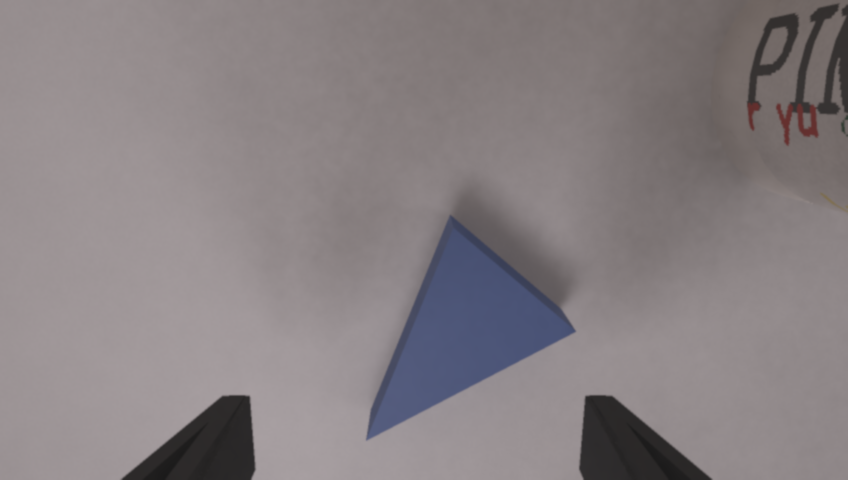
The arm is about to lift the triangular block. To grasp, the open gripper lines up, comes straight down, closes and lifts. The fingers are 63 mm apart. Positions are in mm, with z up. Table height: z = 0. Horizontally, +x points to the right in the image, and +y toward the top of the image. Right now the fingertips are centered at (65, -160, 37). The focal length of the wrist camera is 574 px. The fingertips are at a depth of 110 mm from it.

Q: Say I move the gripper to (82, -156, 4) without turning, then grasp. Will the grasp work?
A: Yes

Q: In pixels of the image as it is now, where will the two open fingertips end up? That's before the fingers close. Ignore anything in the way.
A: (359, 342) and (616, 343)

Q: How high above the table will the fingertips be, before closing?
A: 4 mm
